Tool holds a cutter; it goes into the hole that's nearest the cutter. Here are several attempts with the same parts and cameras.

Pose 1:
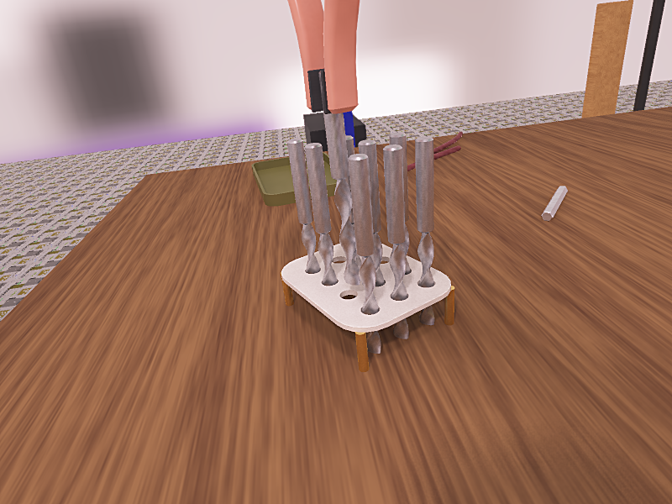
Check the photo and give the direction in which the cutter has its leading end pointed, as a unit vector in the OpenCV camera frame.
[0.12, 0.89, 0.44]

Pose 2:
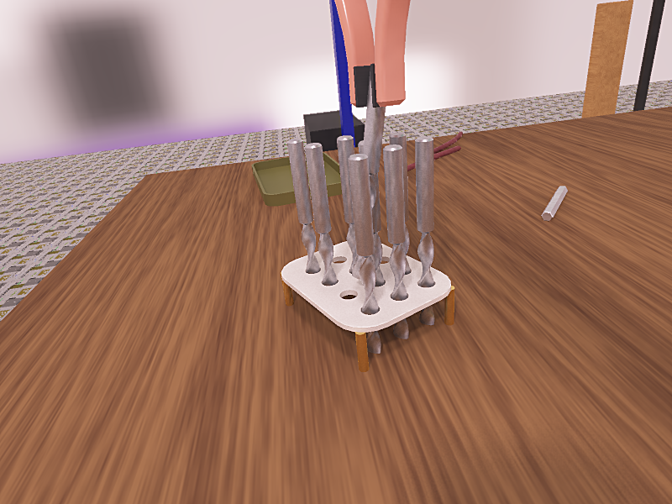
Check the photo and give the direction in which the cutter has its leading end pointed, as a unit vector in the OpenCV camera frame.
[-0.06, 0.90, 0.44]

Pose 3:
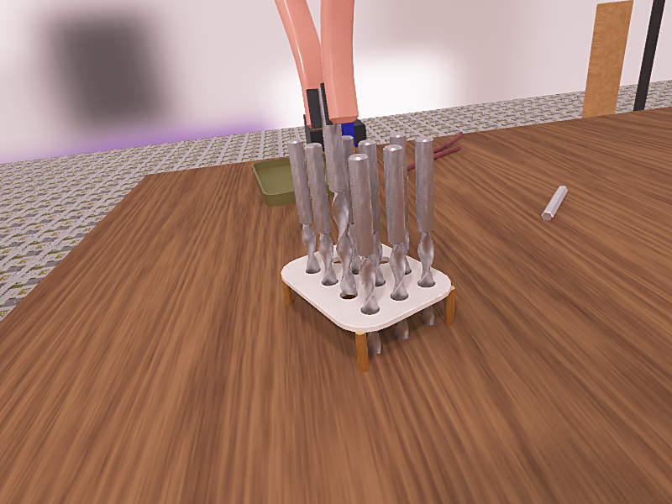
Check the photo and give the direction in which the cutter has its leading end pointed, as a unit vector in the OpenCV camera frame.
[0.10, 0.90, 0.43]

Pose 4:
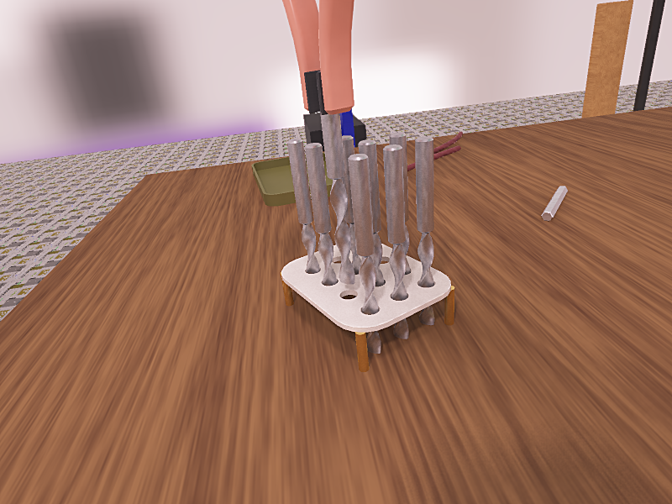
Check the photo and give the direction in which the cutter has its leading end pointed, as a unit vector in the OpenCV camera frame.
[0.10, 0.90, 0.43]

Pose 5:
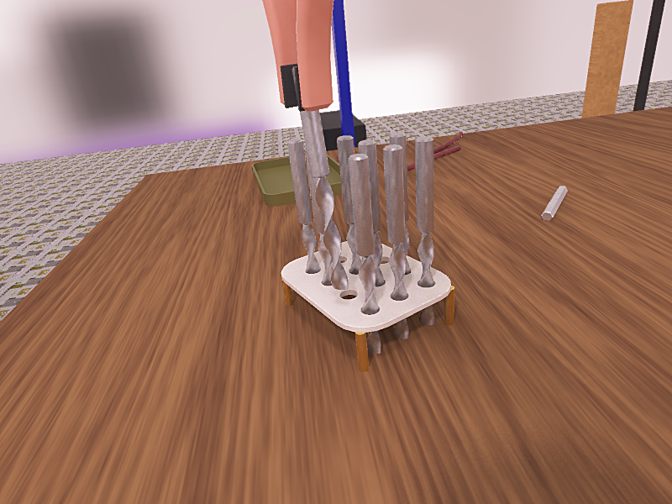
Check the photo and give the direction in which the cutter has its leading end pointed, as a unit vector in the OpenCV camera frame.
[0.16, 0.92, 0.36]

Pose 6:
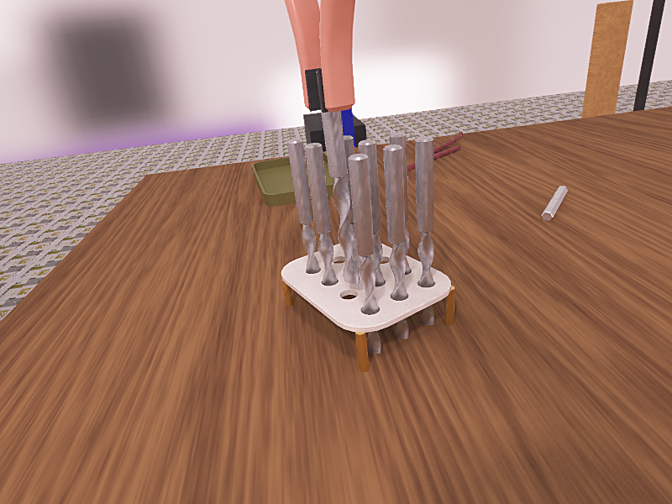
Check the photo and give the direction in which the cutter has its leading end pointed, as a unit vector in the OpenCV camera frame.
[0.12, 0.90, 0.42]

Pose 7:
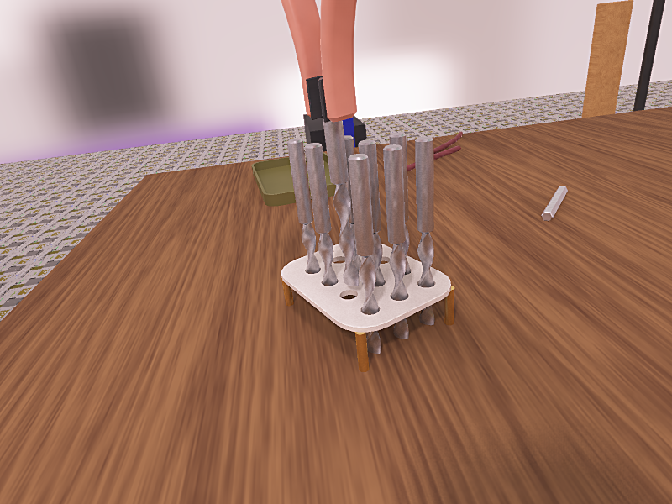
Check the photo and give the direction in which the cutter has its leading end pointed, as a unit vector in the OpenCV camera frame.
[0.11, 0.87, 0.47]

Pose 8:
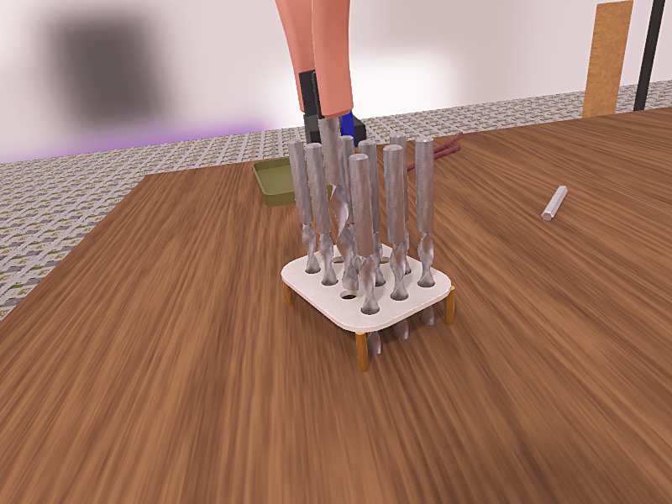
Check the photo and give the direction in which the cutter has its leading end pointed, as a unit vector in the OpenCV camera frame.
[0.13, 0.87, 0.48]
